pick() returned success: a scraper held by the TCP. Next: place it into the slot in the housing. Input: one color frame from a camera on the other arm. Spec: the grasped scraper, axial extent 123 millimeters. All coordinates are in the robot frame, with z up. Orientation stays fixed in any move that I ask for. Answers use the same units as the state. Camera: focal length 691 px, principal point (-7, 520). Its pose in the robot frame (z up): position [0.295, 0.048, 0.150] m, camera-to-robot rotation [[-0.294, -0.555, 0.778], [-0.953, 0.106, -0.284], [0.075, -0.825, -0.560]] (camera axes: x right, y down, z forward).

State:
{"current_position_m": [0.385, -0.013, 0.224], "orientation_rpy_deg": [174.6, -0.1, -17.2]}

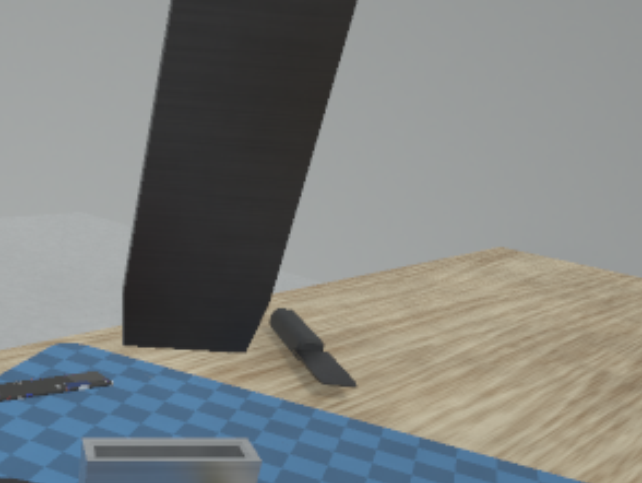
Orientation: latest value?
[174.6, -0.1, -17.2]
